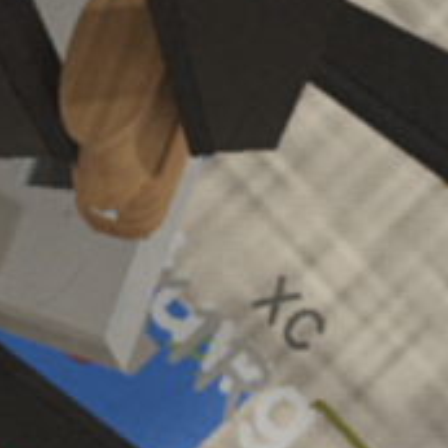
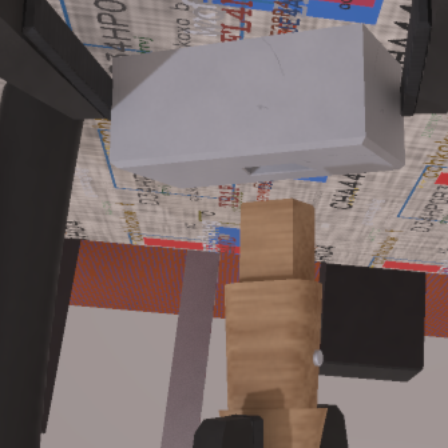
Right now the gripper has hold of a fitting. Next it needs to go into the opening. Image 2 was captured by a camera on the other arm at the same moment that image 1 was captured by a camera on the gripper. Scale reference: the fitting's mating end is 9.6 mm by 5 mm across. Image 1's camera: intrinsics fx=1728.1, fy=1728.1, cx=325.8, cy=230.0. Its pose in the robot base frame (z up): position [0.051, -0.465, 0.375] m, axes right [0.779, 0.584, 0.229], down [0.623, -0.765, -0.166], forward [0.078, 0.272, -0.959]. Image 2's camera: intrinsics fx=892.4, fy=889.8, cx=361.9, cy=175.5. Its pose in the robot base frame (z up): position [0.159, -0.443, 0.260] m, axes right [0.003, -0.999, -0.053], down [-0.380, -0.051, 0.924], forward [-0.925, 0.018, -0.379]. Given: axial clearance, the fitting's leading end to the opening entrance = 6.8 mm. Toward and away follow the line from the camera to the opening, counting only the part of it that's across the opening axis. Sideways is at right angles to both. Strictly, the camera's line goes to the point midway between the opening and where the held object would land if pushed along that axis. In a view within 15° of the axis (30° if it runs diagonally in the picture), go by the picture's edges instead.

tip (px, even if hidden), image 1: [136, 194]
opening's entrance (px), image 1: [65, 145]
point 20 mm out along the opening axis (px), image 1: [36, 81]
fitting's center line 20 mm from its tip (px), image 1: [131, 142]
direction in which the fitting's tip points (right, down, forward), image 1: [-0.09, 0.19, 0.98]
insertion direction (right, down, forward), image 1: [-0.03, 0.22, 0.97]
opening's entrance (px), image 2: [275, 169]
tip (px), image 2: [274, 204]
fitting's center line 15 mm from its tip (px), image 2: [273, 318]
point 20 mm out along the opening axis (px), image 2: [276, 308]
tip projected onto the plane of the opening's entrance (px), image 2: [273, 154]
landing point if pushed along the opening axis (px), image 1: [142, 211]
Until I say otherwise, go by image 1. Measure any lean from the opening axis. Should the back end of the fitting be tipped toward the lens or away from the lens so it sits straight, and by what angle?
Away from the lens, 3.1°
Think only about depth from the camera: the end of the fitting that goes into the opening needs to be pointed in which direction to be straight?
Toward the camera
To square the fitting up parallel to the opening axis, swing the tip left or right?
right
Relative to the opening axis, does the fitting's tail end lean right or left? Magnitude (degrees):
2.4° right
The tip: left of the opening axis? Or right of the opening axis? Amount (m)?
0.005 m right
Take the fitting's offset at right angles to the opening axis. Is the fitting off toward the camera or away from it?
toward
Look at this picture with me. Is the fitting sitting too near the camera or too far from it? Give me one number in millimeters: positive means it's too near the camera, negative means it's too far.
+9 mm
